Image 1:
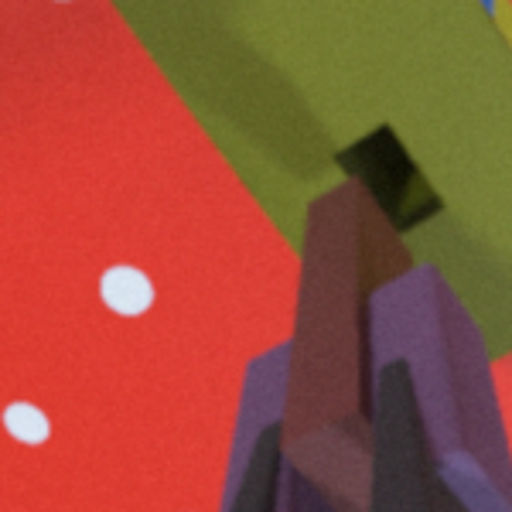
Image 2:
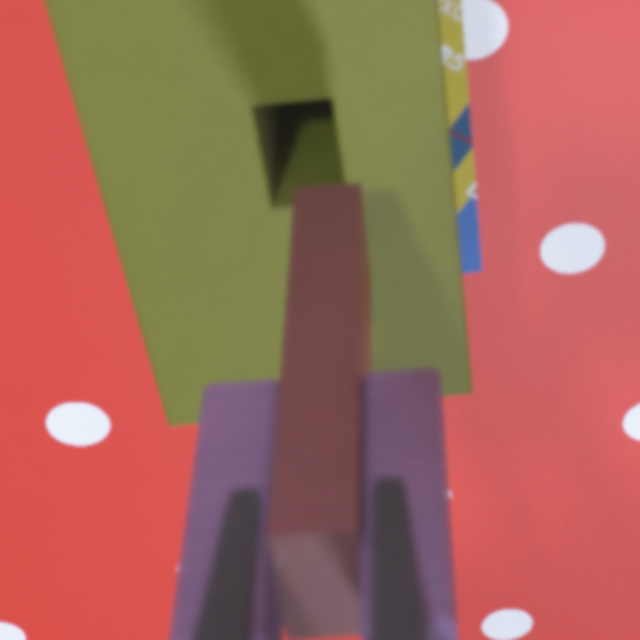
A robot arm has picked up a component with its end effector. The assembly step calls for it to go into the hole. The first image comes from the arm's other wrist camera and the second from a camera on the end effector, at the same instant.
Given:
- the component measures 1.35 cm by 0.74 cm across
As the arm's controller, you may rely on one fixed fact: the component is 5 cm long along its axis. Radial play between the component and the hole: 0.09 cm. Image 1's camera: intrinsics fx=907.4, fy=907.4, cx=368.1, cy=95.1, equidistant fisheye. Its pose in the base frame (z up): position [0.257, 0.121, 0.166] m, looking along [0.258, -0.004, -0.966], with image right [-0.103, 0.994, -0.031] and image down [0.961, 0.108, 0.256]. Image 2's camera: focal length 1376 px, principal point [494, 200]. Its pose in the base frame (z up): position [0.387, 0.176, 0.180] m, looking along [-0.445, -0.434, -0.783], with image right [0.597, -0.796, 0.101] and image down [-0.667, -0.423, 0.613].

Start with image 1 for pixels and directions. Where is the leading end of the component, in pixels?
[360, 228]
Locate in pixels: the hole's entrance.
[389, 182]
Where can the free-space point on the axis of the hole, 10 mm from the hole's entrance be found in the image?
[388, 208]
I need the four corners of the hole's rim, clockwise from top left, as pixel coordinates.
[332, 156], [386, 122], [445, 207], [392, 239]
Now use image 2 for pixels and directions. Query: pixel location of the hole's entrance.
[301, 156]
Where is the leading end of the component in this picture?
[333, 233]
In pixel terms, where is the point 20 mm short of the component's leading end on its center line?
[329, 350]
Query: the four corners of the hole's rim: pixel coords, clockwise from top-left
[252, 107], [331, 100], [346, 201], [272, 209]
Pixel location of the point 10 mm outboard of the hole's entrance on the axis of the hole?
[300, 207]
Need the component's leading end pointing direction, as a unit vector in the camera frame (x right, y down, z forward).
[-0.08, -0.58, 0.81]
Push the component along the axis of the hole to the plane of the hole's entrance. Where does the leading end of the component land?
[332, 159]
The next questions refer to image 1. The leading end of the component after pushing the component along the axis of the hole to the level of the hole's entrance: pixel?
[364, 189]
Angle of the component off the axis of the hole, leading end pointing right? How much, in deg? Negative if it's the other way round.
-2.8
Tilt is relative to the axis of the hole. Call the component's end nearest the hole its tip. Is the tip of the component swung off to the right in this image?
No.
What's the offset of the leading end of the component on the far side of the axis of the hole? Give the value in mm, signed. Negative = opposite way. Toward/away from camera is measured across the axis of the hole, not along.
1.4
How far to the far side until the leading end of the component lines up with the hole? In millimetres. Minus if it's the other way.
-1.4
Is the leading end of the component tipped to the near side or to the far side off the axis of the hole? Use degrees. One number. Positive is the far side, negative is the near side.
-1.4
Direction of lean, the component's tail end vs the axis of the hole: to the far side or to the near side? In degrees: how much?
1.4 deg to the far side
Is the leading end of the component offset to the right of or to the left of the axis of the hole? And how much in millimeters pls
3.5 mm left
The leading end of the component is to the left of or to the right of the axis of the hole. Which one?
left
